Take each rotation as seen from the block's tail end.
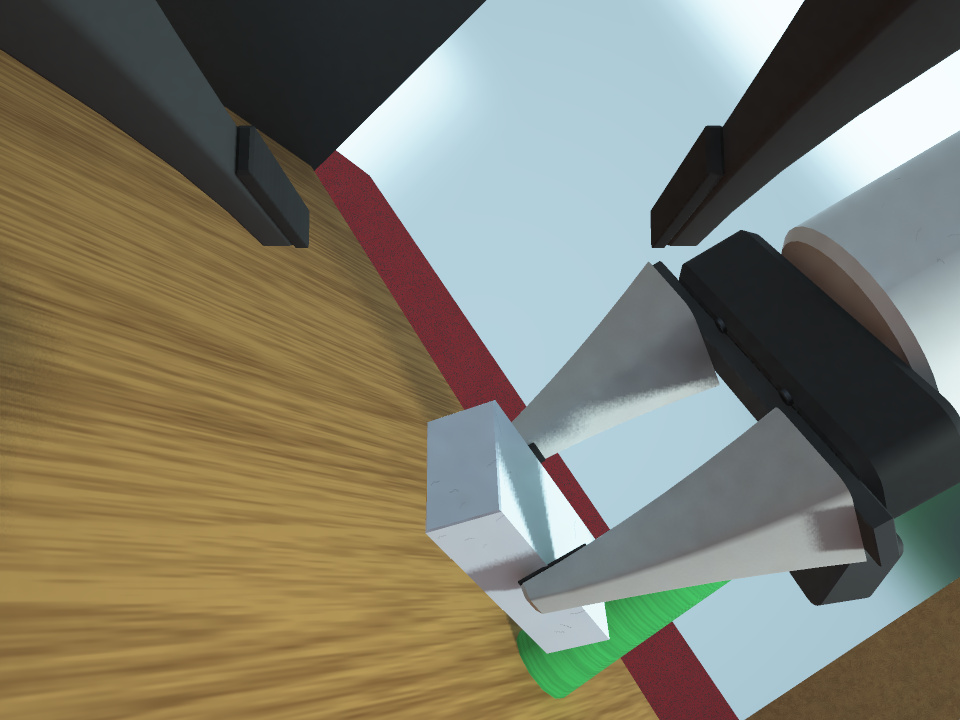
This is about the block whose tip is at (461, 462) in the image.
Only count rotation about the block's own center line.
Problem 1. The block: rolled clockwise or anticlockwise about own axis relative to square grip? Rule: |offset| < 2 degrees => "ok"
Anticlockwise
